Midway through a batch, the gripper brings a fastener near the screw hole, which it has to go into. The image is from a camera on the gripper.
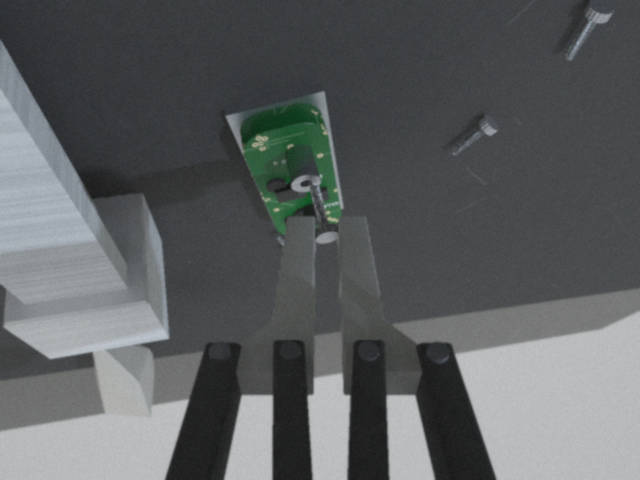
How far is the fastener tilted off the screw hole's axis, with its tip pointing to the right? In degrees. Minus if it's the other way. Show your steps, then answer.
Tip at (314,186)
10 mm back along its center line: (321,214)
If it were straight, that would be at (320,213)
The difference has a component of 0.6 px to the right
At about 3.36 px/mm, that's 0.6 / 3.36 = 0.2 mm
Its back end leans asin(0.2 / 10) = 1° that way, so its tip points to the left
Answer: -1
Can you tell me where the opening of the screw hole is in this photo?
(306,183)
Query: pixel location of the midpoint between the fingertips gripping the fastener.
(326,229)
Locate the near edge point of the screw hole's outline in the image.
(305,180)
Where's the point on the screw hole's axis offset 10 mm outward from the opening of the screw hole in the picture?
(312,211)
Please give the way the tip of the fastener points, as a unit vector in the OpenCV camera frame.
[-0.23, -0.88, 0.43]
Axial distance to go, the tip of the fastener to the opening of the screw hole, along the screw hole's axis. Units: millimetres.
1.3 mm
